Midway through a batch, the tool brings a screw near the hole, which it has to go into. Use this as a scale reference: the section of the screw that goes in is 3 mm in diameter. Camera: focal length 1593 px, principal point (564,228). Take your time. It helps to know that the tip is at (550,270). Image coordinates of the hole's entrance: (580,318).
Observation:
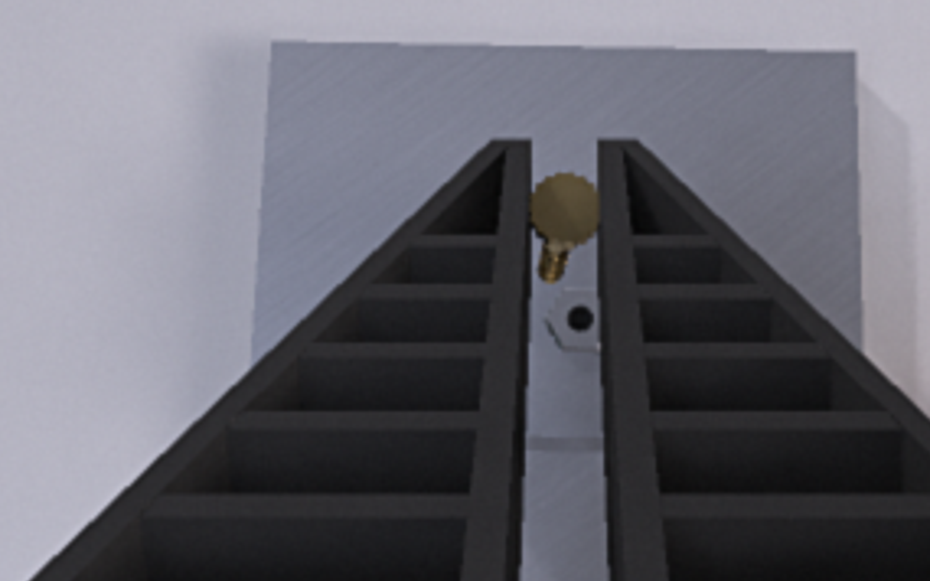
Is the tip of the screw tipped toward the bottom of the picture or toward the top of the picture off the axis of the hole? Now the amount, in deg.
down, 4°

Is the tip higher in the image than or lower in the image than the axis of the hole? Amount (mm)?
higher, 0.2 mm

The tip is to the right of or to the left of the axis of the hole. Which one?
left

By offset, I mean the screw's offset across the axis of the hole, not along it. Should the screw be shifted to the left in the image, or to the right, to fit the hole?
It should be shifted to the right.

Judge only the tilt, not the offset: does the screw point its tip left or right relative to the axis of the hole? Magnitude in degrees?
left, 4°

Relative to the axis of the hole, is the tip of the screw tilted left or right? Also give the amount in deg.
left, 4°
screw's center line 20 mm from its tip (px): (564,214)
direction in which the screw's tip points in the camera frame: [-0.08, 0.30, 0.95]
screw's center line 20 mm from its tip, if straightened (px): (548,227)
